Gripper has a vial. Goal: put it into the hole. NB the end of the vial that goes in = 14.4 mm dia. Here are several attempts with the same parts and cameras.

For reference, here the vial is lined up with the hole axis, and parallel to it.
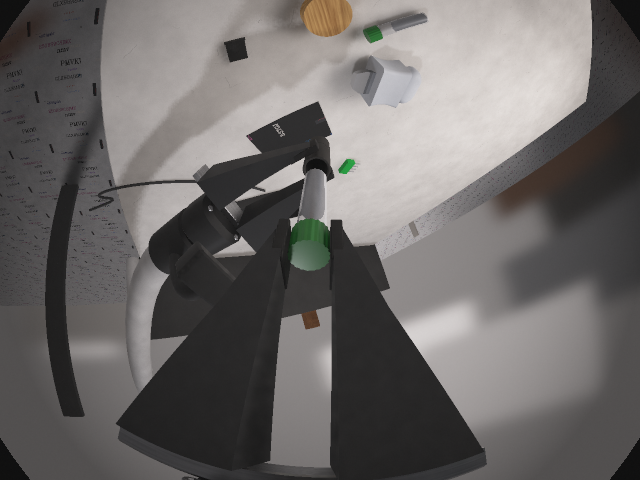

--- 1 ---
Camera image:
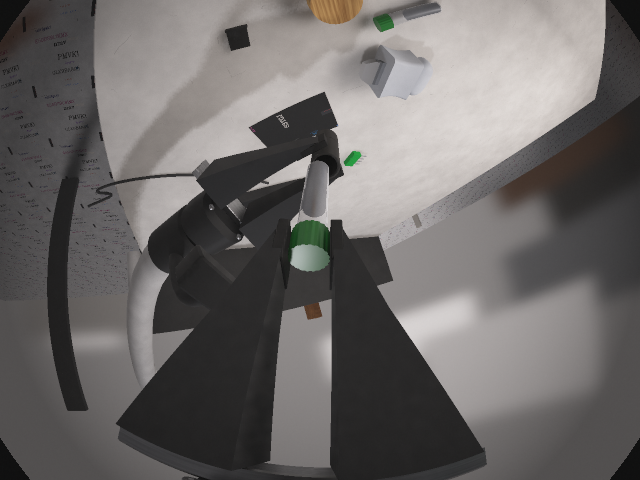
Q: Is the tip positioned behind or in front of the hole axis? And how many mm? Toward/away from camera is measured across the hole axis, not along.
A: Behind, 0.4 mm

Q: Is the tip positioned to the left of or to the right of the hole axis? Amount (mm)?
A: Left, 4.4 mm
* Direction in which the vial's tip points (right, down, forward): [0.05, -0.72, 0.69]
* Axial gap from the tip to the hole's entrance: 4.8 mm

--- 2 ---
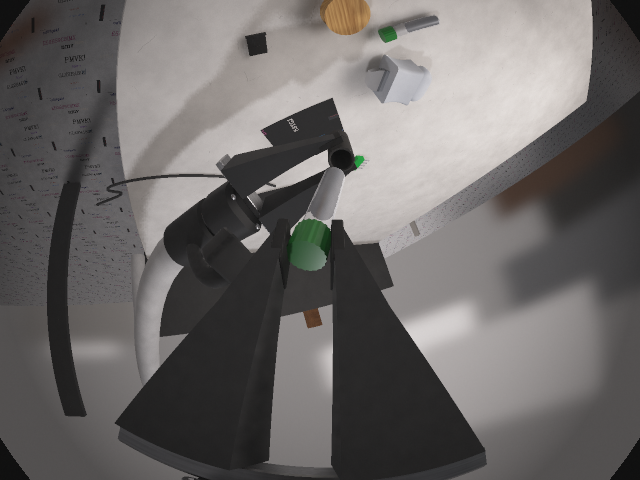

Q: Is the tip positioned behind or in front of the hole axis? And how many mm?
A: Behind, 1.4 mm

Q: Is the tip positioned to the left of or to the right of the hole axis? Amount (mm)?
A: Left, 6.2 mm
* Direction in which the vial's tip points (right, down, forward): [0.21, -0.66, 0.72]
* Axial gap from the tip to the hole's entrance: 25.3 mm

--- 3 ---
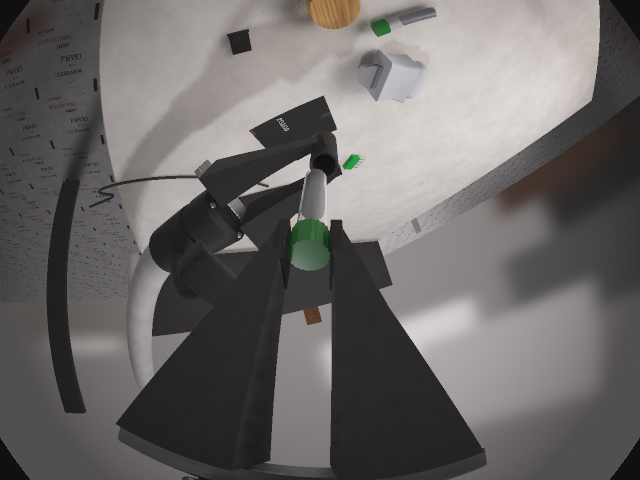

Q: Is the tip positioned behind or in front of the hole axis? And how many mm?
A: Behind, 5.3 mm

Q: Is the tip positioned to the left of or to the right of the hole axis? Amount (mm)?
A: Left, 4.9 mm
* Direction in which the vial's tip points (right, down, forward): [0.02, -0.65, 0.76]
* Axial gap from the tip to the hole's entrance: 9.7 mm

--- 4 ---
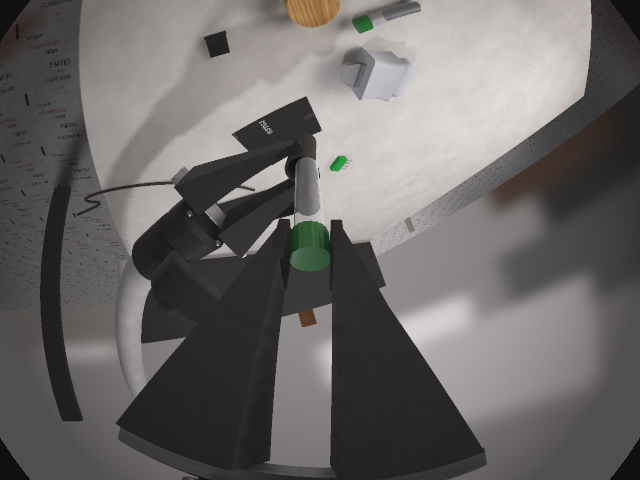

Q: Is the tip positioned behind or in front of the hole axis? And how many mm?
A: In front, 3.8 mm

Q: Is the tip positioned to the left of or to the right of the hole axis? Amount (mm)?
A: Right, 4.1 mm
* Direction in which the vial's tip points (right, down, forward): [-0.06, -0.75, 0.66]
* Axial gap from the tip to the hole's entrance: 1.5 mm
